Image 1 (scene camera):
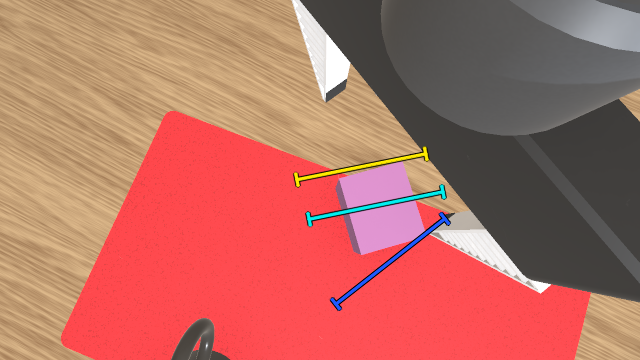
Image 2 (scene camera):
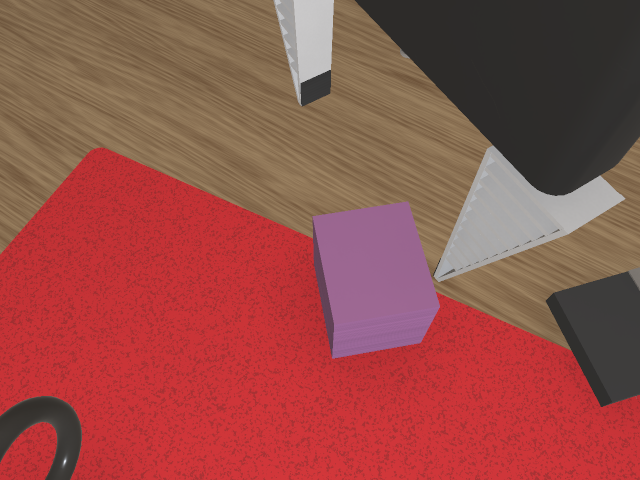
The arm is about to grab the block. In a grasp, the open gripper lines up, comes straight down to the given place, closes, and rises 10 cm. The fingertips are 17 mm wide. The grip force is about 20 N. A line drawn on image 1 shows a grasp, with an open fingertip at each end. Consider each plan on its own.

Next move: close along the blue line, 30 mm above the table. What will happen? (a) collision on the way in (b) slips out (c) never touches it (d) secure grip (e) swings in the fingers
b

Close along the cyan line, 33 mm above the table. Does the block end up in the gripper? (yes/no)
yes
